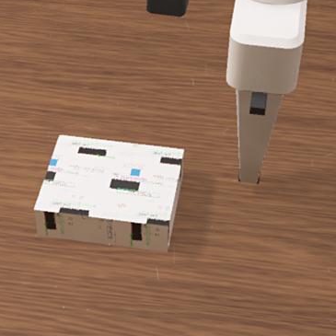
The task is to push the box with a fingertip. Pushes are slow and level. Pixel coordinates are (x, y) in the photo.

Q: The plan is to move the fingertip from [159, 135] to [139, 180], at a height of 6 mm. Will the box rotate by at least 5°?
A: Yes.

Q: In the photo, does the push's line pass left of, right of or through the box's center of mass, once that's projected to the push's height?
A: Right of it

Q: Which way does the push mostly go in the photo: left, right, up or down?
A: down
